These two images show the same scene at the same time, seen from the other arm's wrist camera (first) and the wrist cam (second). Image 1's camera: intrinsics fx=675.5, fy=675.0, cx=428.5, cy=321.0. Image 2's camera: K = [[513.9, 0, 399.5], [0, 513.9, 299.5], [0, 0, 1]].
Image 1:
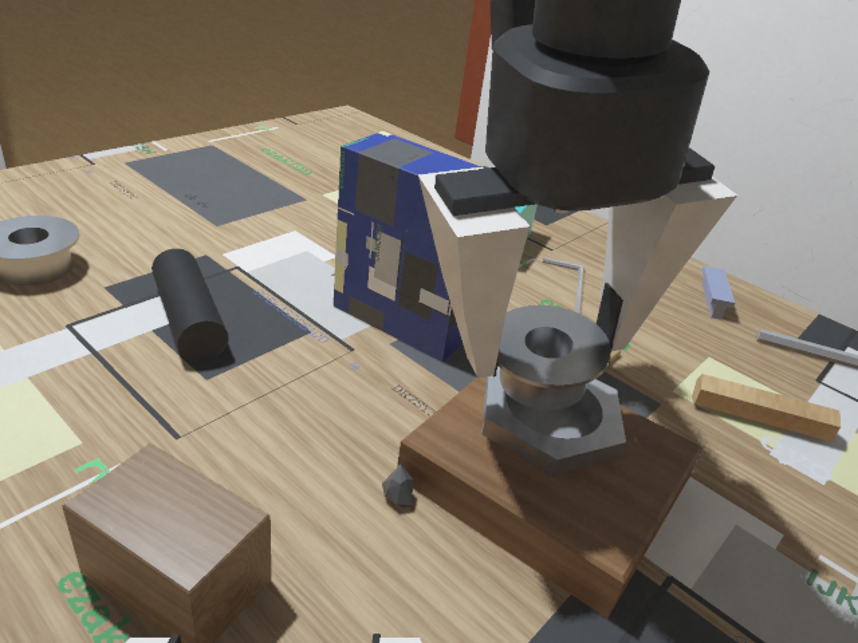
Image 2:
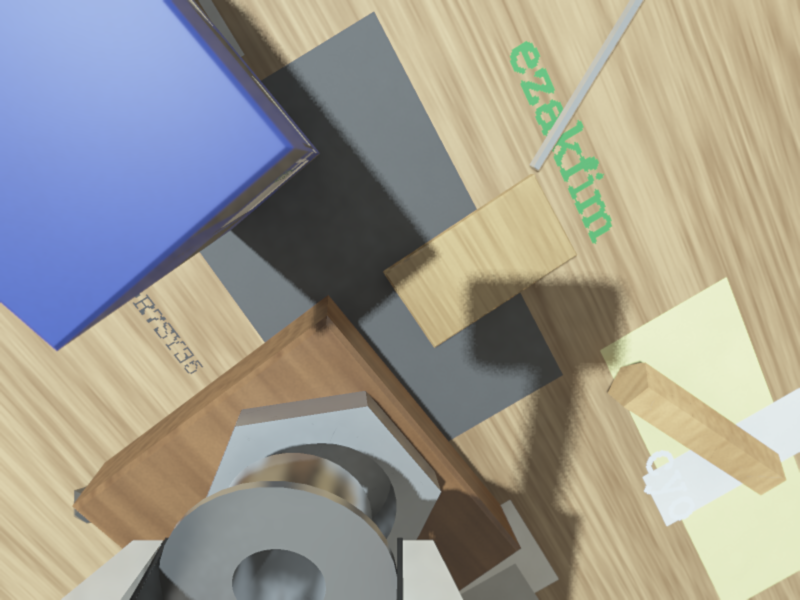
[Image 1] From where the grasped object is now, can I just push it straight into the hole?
No. Swing the grasped object's back end 4.2° to the right and 5.9° further from the camera, pivoting on its leading end. Move the grasped object 7.8 mm to the right and 2.4 mm nearer to the camera. Then push it straight in.
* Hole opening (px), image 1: (554, 403)
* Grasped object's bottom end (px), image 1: (542, 379)
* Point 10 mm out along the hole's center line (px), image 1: (559, 386)
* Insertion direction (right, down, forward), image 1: [-0.12, 0.82, 0.56]
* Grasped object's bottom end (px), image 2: (297, 516)
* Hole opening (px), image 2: (319, 512)
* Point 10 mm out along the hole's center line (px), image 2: (318, 537)
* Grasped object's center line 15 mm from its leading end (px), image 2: (285, 563)
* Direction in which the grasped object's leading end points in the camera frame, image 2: [0.00, -0.31, 0.95]
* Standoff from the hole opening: 9.5 mm
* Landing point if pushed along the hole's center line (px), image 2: (300, 493)
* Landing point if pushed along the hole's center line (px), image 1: (538, 395)
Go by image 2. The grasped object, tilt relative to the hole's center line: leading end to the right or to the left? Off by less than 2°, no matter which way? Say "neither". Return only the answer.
Right
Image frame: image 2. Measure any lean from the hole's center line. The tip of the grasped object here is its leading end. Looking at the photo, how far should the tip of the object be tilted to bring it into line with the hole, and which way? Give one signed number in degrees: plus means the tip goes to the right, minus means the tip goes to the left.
-6.6°
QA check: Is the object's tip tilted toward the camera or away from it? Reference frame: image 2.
The tip is tilted 3.1° toward the camera.
